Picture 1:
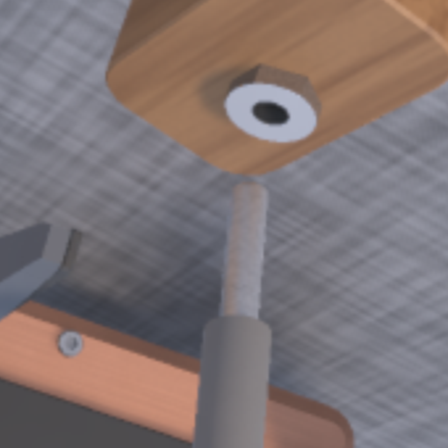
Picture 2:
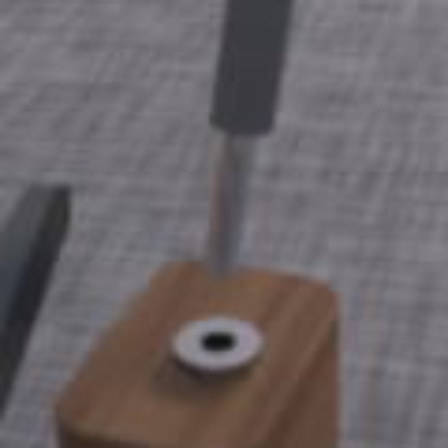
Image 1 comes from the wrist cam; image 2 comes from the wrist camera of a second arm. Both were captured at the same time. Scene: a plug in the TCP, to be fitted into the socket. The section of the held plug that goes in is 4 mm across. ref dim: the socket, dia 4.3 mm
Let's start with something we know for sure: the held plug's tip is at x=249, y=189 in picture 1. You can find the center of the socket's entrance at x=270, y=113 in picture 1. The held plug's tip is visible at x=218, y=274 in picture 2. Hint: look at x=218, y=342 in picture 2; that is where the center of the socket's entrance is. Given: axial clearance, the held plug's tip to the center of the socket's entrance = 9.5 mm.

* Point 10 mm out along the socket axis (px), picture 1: x=246, y=189
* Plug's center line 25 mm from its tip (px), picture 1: x=232, y=391
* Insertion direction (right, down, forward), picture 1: [0.32, -0.90, 0.31]
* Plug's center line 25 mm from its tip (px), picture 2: x=251, y=62
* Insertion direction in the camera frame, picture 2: [0.01, 0.85, 0.52]
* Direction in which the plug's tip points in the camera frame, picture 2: [-0.16, 0.89, 0.42]
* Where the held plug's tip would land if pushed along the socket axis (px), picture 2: x=221, y=344
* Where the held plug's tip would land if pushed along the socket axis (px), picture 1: x=272, y=117

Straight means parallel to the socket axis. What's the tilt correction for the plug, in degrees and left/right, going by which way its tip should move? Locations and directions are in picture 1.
10° right

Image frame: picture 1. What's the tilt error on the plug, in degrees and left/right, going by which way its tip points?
10° left

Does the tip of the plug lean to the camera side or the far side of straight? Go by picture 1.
It leans to the far side, by 4°.

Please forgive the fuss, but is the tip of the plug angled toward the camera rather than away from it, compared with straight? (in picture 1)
No

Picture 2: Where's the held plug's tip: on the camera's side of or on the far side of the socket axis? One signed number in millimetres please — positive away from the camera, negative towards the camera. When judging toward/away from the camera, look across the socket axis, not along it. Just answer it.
-0.5
